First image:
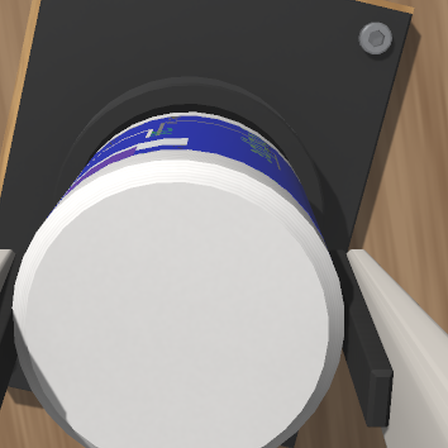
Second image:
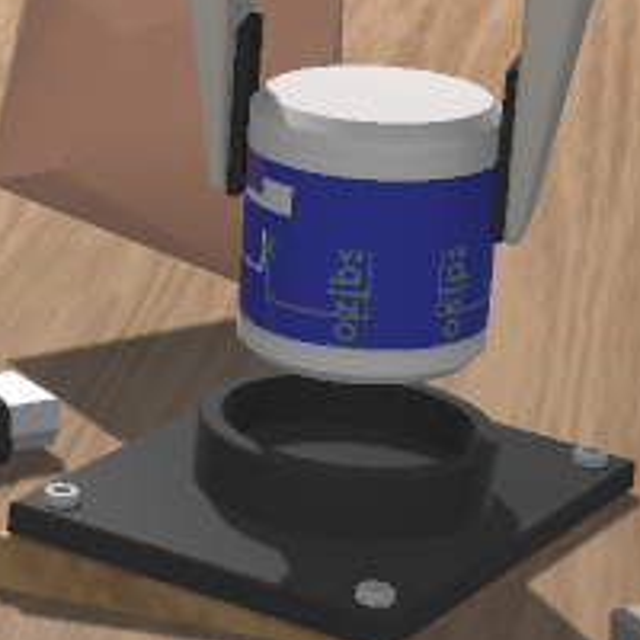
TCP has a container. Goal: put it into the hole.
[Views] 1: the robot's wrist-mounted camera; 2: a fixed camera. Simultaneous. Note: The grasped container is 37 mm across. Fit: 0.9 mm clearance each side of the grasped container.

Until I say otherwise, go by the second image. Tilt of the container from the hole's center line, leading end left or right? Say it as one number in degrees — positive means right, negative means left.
+2.7
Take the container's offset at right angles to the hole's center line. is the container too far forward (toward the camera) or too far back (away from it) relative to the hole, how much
too far back, 1.4 mm
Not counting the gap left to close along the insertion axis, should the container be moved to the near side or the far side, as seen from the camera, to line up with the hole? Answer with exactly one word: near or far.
near
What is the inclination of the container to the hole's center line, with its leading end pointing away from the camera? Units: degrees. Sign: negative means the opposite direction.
-0.5
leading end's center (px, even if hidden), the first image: (189, 229)
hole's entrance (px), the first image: (188, 219)
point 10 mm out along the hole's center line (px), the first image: (188, 236)
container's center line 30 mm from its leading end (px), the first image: (179, 300)
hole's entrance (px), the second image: (349, 419)
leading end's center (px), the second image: (360, 348)
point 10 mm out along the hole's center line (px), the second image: (356, 356)
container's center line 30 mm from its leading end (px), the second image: (374, 152)
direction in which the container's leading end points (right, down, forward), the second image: [-0.03, 0.92, 0.38]
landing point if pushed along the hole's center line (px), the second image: (351, 416)
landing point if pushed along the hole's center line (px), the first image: (188, 210)
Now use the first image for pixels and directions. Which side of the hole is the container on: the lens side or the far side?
the lens side
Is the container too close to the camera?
Yes.
